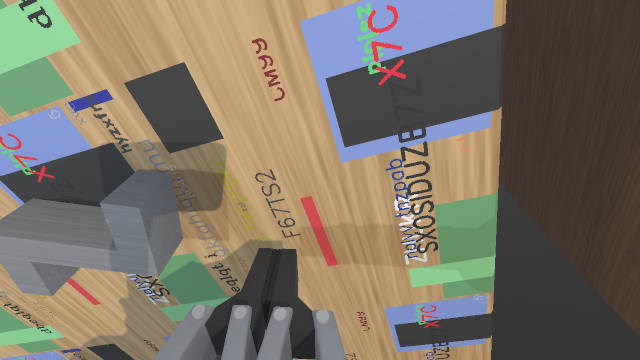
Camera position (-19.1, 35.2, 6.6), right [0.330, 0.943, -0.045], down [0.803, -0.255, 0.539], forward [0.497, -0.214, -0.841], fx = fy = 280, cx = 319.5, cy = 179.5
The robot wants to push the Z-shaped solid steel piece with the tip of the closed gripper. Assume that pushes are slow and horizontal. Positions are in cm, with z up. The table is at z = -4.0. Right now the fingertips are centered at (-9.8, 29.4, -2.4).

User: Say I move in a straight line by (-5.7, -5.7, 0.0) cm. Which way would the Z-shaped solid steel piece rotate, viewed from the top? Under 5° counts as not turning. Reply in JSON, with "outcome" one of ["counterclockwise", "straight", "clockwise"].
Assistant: {"outcome": "counterclockwise"}

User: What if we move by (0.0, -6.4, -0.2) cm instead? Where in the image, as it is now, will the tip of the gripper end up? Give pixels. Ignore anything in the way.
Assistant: (170, 284)
